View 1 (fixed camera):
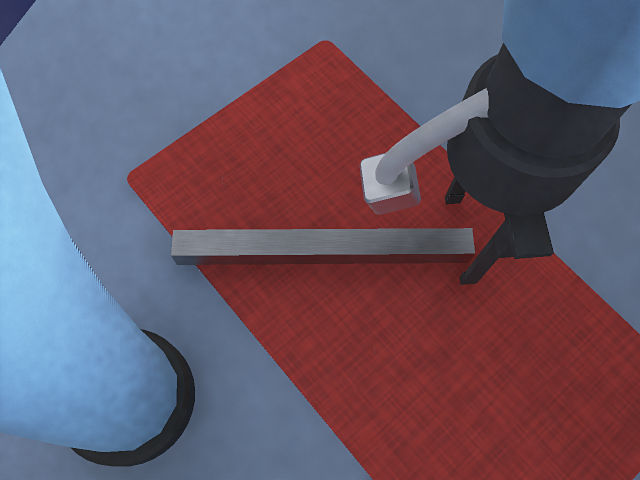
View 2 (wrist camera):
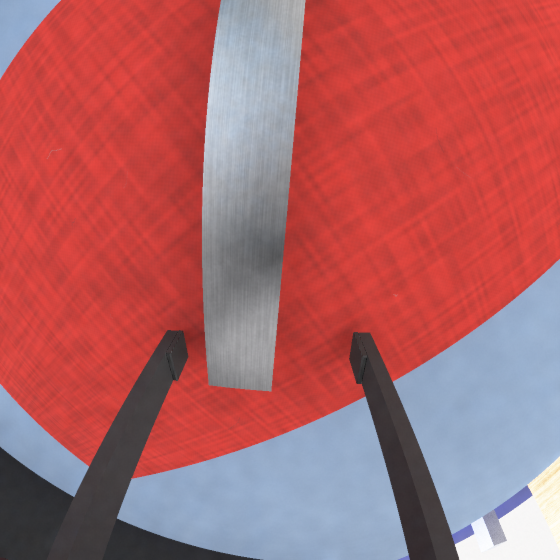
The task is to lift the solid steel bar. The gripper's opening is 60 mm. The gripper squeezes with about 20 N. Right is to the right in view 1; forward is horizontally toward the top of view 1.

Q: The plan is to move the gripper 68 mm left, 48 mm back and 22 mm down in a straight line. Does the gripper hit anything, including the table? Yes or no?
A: Yes
